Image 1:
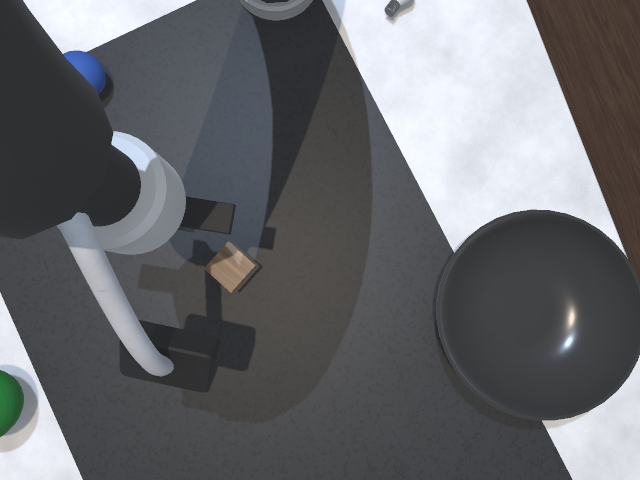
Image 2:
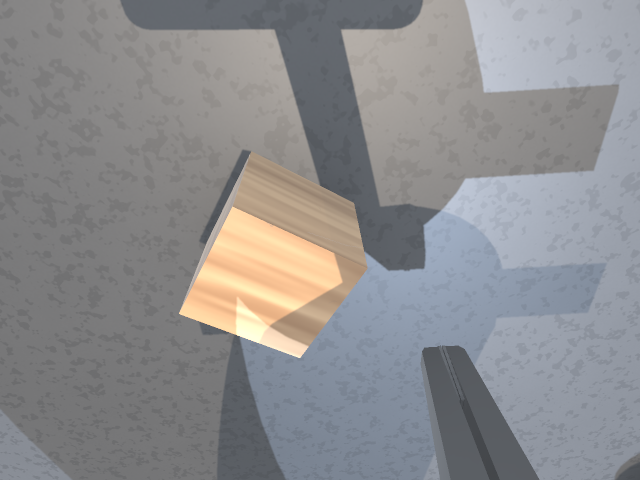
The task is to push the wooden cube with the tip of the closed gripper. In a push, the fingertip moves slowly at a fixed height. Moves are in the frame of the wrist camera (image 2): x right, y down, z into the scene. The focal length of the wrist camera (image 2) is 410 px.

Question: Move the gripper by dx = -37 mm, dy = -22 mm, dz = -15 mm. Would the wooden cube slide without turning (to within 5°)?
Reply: No.

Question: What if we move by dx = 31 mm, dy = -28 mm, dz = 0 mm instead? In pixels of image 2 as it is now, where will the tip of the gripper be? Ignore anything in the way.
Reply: [547, 254]
